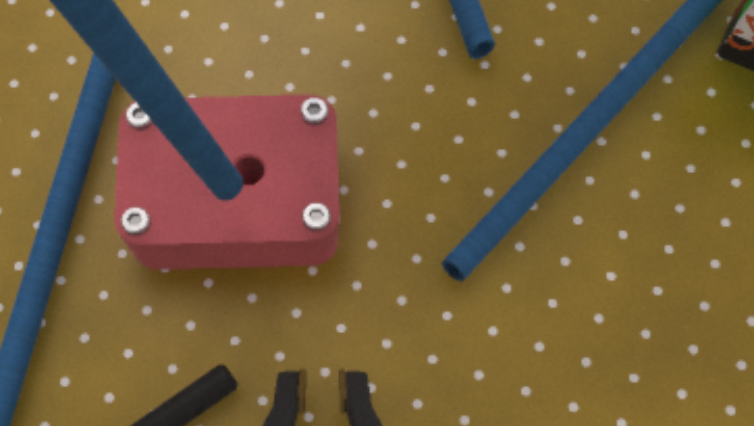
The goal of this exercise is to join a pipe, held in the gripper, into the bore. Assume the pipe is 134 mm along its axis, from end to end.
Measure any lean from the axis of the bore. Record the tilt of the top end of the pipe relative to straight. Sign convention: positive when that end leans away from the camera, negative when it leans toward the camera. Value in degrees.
4°

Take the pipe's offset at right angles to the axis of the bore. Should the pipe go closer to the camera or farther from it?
Farther

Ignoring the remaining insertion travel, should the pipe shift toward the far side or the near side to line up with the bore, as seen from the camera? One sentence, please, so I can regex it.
It should shift toward the far side.

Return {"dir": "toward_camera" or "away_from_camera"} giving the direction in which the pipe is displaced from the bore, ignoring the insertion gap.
{"dir": "toward_camera"}

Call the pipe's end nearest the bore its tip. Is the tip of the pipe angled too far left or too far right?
Too far right

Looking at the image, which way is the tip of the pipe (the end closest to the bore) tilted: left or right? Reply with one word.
right

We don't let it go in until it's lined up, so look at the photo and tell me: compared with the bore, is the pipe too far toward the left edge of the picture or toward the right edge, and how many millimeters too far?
Toward the left edge, 5.5 mm

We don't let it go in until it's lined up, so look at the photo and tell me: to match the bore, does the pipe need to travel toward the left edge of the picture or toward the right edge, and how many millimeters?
Toward the right edge, 5.5 mm
